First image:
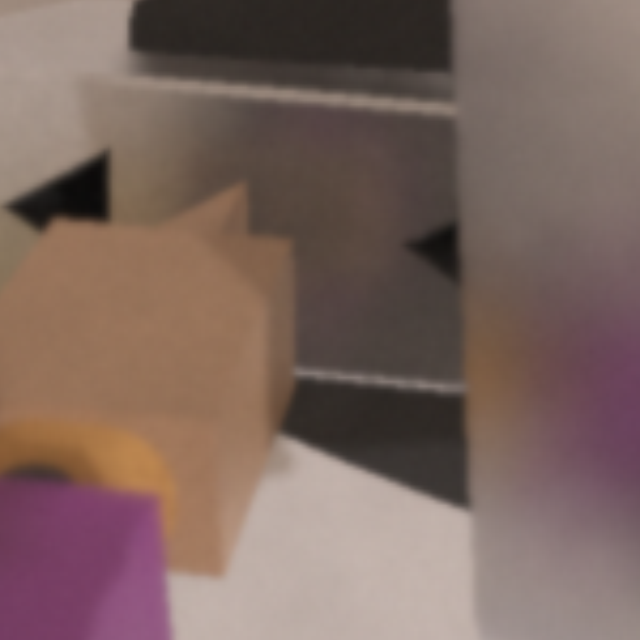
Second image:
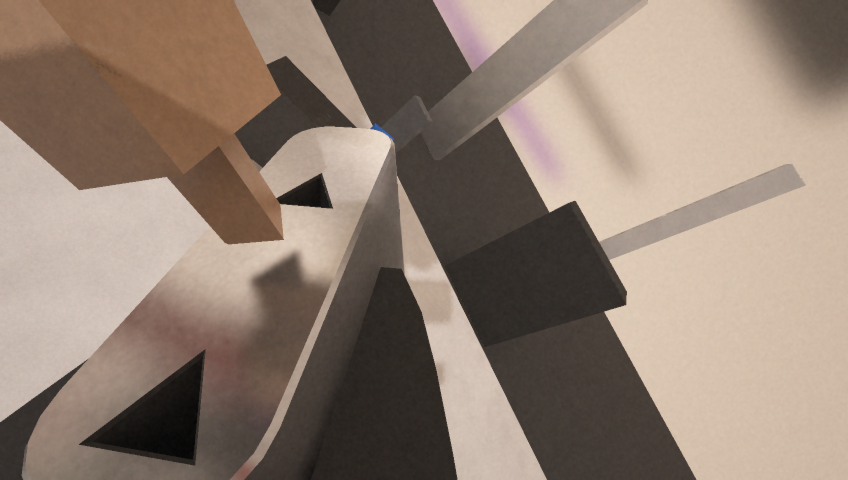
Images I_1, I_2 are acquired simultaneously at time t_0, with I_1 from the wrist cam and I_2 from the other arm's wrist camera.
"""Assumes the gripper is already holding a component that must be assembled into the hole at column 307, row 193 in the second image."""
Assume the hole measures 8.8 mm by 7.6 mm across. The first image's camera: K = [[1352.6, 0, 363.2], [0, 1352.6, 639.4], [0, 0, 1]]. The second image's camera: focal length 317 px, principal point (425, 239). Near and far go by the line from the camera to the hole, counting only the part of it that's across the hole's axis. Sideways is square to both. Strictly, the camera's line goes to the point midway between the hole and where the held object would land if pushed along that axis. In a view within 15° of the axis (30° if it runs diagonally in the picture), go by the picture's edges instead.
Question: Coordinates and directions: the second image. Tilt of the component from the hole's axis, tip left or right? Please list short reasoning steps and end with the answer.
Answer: Tip at (264, 229)
20 mm back along its center line: (115, 27)
If it were straight, that would be at (161, 22)
The difference has a component of 52.6 px left
At about 16.49 px/mm, that's 52.6 / 16.49 = 3.2 mm
Its tail end leans asin(3.2 / 20) = 9° that way, so its tip points right
So: Right
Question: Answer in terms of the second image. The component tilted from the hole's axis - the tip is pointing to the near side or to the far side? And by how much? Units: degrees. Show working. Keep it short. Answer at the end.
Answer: If it were straight, the component would be seen about 53° from end-on
It's seen about 62° from end-on
Its tail end leans 62 - 53 = 9° to the far side, so its tip points to the near side
So: Near side, 9°
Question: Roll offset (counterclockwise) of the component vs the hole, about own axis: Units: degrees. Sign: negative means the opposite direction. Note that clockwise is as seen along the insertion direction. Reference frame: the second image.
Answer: 1
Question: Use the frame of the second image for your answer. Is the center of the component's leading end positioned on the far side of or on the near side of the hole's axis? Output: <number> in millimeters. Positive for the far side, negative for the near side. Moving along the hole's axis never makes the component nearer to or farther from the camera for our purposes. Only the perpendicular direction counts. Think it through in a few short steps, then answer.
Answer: The second image: tip at (264, 229), hole at (307, 193)
The first image: tip at (219, 228), hole at (74, 213)
Let g be the gap along the axis, d the offset away from the second image's camera, and s the offset to the right in the second image
s ≈ -6.5 mm
In the second image it looks -2.7 mm out along the axis: 0.83 g + 0.56 d + 0.04 s = -2.7
In the first image it looks -8.0 mm out along the axis: 0.37 g + 0.93 d + 0.03 s = -8.0
Solving: g = 3.7 mm, d = -9.9 mm
So: -9.9
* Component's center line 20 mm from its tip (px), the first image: (143, 368)
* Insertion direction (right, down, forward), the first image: [0.12, -0.48, 0.87]
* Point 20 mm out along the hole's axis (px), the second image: (257, 40)
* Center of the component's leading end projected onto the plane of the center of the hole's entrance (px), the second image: (275, 252)
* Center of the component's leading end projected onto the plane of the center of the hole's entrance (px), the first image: (230, 217)
